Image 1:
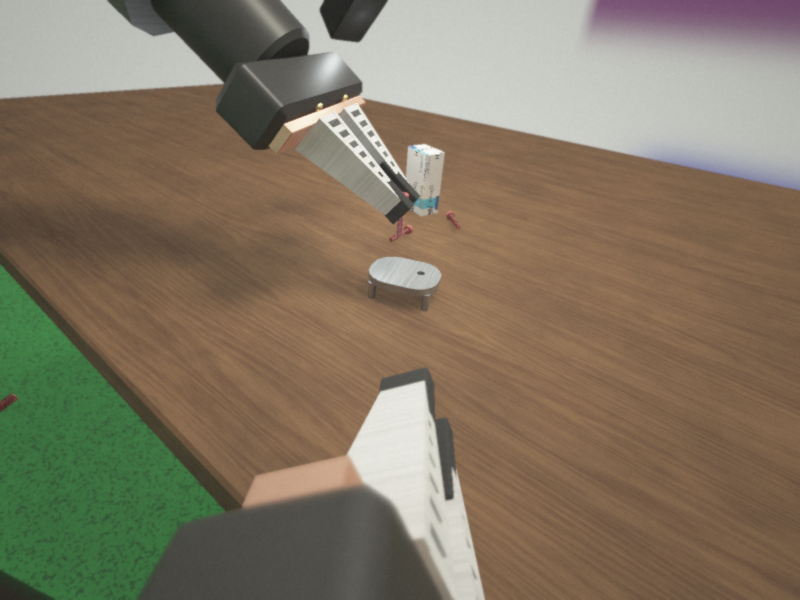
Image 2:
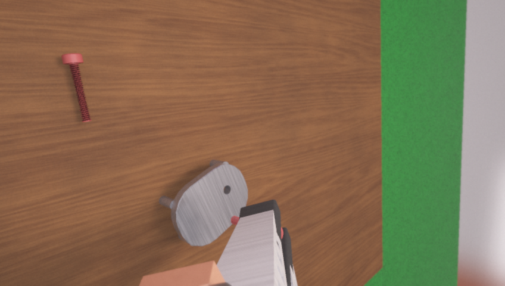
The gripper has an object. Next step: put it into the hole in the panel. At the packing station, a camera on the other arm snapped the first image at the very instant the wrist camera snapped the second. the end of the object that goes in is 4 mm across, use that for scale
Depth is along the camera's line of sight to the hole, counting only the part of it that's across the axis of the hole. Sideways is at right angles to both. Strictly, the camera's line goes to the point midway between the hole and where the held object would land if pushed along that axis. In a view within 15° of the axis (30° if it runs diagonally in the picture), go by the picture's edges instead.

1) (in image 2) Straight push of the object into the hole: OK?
No. Shift the object 13.3 mm up in the image and 9.8 mm farther from the camera. Then push it straight in.
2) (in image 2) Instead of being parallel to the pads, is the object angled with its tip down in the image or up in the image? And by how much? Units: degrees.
Hard to tell from this view: somewhere between 31° up and 7° down. I'd look again from closer, or from another side.
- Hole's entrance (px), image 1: [420, 273]
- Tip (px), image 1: [399, 237]
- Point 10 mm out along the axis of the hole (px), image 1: [422, 259]
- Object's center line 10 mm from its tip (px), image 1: [400, 222]
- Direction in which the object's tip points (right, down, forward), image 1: [-0.08, 0.83, 0.55]
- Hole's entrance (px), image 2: [227, 189]
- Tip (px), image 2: [233, 219]
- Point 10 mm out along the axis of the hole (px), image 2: [238, 193]
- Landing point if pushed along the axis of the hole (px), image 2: [205, 209]
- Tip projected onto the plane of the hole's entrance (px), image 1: [396, 268]
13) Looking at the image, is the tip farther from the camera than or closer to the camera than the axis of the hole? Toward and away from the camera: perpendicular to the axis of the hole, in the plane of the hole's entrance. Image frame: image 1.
Farther
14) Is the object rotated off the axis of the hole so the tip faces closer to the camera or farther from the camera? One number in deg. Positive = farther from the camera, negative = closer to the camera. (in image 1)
-1
